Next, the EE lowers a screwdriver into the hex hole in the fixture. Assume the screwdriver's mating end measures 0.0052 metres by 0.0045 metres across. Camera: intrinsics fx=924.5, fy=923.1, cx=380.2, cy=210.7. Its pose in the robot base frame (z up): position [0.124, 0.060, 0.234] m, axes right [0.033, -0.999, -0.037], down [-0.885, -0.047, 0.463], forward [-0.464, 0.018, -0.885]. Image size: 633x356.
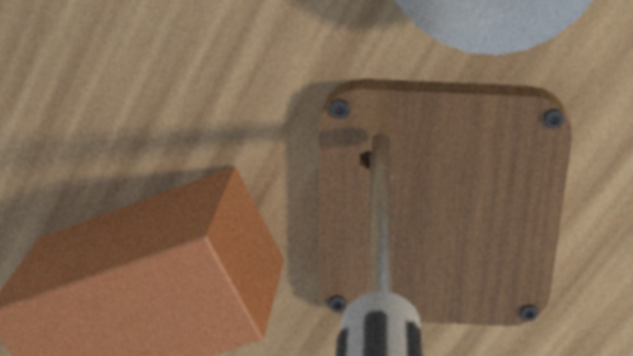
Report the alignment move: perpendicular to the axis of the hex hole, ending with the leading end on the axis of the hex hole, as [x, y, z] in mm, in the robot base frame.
[-7.9, 3.3, 0.0]

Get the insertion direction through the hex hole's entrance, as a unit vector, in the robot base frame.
[0.00, 0.00, -1.00]

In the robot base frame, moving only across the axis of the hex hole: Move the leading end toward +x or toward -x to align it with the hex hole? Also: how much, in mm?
-x, 7.9 mm

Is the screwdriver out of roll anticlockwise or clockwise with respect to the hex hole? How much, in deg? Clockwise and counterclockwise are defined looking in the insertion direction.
Anticlockwise, 2°

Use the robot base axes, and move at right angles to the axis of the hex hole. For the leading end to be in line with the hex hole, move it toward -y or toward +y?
+y

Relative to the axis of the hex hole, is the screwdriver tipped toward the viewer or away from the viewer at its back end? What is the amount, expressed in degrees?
0°

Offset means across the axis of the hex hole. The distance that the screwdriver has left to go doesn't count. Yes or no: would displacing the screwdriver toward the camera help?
No
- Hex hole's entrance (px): [368, 160]
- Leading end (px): [380, 140]
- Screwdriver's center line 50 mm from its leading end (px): [380, 233]
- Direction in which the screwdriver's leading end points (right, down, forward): [0.00, -0.46, 0.89]
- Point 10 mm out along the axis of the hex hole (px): [366, 176]
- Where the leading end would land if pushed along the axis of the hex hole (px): [381, 134]
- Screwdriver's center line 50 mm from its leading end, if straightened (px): [372, 234]
